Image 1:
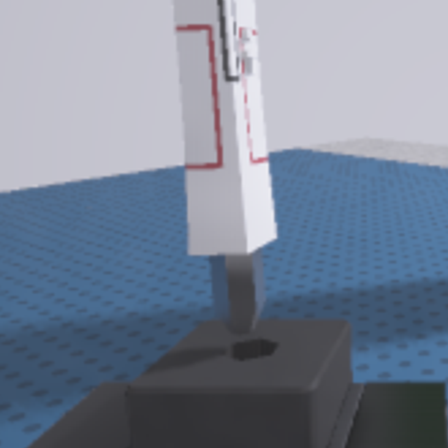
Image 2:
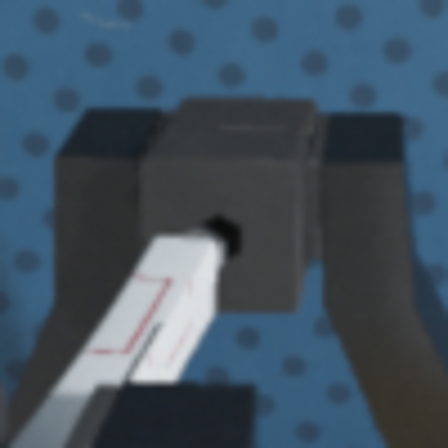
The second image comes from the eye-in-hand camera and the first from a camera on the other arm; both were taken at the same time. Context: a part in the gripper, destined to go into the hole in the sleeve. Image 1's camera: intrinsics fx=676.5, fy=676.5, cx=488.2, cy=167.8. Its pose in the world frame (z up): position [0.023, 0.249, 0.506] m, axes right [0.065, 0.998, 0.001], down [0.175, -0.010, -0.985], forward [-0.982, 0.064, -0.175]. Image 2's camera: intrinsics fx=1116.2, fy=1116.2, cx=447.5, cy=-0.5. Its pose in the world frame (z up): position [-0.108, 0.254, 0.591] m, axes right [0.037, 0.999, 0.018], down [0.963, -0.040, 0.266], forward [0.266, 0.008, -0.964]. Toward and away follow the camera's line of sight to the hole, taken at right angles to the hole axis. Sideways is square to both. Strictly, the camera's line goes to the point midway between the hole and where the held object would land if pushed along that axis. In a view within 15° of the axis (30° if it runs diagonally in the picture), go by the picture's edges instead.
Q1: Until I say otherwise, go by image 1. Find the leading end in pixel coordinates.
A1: x=242, y=331
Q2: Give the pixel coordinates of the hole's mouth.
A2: x=251, y=349
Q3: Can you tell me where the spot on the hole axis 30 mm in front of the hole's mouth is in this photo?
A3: x=237, y=74
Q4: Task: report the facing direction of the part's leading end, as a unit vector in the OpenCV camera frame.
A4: [0.04, 0.99, 0.10]
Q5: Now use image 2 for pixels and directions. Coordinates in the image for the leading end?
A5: x=206, y=239
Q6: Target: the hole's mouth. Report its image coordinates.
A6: x=219, y=239
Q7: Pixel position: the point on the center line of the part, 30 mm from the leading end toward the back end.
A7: x=125, y=375
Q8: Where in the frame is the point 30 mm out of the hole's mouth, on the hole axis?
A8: x=158, y=382
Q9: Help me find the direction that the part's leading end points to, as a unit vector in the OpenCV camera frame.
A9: [0.03, -0.19, 0.98]
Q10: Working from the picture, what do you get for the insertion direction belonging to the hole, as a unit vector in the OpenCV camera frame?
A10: [-0.02, -0.22, 0.97]
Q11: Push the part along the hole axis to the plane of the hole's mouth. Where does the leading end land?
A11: x=209, y=233
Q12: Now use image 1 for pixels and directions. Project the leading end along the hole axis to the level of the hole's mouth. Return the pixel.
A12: x=243, y=346
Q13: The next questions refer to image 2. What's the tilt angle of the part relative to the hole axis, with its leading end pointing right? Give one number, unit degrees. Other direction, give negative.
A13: 3.1
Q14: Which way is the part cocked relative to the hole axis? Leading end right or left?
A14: Right
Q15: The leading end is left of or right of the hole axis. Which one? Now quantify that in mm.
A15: Left, 1.3 mm
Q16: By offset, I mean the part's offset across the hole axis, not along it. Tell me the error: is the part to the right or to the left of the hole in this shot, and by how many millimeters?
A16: To the left, 1.3 millimeters
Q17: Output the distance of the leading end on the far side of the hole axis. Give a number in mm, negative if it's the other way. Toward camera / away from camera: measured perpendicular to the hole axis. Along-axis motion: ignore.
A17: -0.2
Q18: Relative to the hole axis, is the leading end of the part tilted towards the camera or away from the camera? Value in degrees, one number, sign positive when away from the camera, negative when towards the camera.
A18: 0.8
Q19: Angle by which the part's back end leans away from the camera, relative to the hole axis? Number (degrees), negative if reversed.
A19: -0.8
